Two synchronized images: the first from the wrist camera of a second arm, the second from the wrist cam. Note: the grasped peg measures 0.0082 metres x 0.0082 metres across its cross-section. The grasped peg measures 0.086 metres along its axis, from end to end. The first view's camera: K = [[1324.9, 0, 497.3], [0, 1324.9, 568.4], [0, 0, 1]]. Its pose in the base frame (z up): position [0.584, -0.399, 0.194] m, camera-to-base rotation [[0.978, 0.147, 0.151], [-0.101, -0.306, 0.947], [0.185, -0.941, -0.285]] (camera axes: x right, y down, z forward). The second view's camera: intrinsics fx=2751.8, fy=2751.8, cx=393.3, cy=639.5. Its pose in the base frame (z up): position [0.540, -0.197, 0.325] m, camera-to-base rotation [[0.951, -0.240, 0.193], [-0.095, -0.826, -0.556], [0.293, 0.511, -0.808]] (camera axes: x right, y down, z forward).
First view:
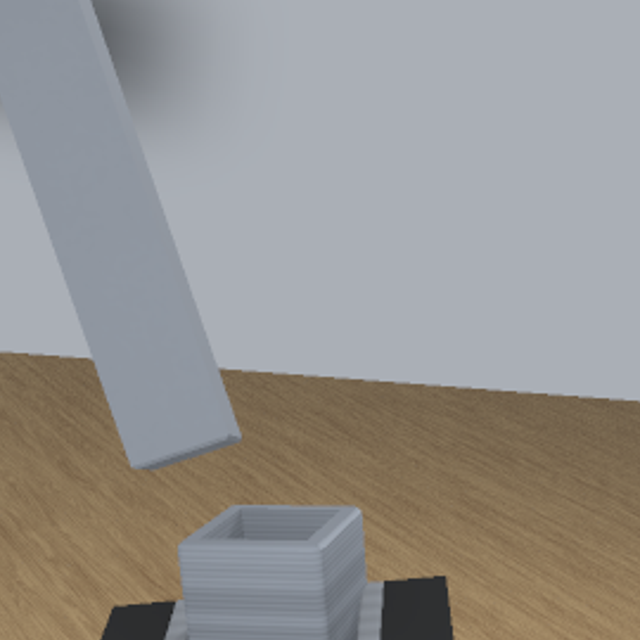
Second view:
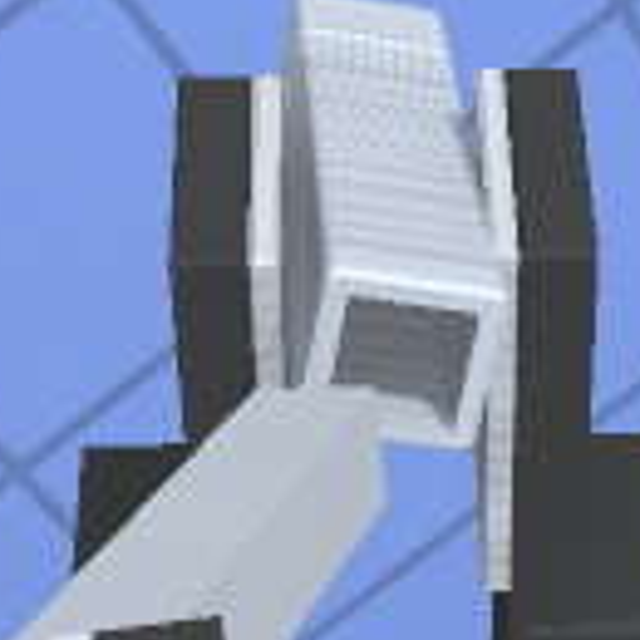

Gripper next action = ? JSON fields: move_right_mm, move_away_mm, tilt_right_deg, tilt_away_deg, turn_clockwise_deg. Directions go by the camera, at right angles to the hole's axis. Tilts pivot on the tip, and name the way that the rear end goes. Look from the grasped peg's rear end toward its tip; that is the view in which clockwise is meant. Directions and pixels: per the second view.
{"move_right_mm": 6.1, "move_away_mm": -1.6, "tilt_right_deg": 15, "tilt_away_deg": 15, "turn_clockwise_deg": 17}
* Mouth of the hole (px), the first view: [272, 524]
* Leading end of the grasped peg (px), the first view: [189, 455]
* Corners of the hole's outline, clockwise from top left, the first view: [199, 538], [241, 508], [340, 510], [306, 540]
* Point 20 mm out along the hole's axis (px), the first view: [249, 288]
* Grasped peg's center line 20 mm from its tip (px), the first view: [108, 222]
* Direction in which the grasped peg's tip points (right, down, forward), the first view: [0.31, 0.95, 0.08]
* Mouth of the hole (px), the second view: [401, 364]
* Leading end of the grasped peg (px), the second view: [322, 444]
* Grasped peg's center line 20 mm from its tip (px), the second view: [246, 537]
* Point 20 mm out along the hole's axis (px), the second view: [425, 512]
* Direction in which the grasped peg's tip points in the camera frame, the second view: [0.21, -0.35, 0.91]
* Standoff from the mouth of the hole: 6.9 mm
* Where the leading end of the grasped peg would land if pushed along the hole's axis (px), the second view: [317, 396]
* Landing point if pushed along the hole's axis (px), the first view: [198, 534]
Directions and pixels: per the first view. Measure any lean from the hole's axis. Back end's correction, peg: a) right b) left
a
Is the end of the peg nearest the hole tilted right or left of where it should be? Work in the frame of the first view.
right
